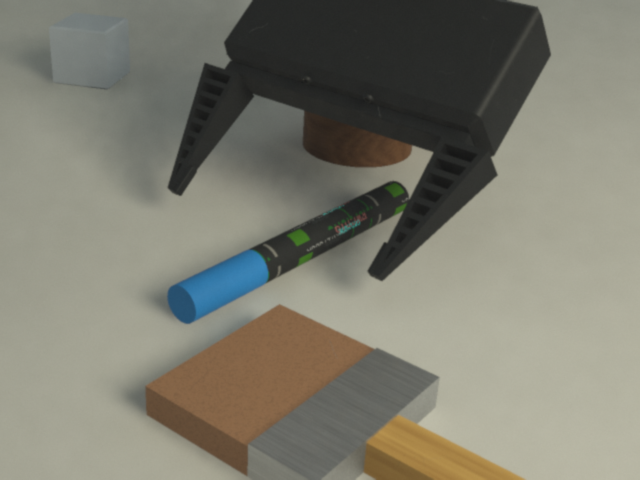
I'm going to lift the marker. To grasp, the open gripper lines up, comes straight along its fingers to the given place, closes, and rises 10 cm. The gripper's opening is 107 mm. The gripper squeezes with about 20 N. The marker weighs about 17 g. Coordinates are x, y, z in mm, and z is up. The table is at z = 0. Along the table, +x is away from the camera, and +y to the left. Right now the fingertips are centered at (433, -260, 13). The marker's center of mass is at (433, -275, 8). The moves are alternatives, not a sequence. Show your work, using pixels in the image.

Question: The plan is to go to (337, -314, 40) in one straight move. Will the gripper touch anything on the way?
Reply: Path of the gripper's tip: (266, 231) to (419, 302)
Height above the table: 13 mm to 40 mm
Nothing is in the way.
Answer: No

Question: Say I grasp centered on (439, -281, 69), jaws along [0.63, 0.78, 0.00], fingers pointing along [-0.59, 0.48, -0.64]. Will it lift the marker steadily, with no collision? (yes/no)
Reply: Open fingertips: (229, 75) and (433, 143)
Their height above the table: 69 mm
Way in: clear.
Between the pads: nothing. They close 67 mm to the side of it.
Answer: no

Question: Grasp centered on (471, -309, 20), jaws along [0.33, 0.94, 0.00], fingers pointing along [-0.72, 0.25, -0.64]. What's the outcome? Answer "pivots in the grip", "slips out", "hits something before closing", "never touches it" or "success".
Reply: Open fingertips: (270, 165) and (490, 207)
Their height above the table: 20 mm
Way in: clear.
Between the pads: nothing. They close 3 mm to the side of it.
Answer: never touches it

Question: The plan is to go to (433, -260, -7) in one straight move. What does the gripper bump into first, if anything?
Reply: Path of the gripper's tip: (266, 231) to (265, 273)
Height above the table: 13 mm to -7 mm
After 12 mm, a finger hits the table at (177, 217).
Answer: The table
